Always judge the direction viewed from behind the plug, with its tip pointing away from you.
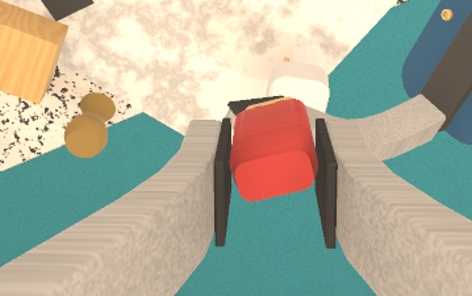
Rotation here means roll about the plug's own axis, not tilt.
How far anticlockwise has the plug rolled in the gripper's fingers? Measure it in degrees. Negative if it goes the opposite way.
15
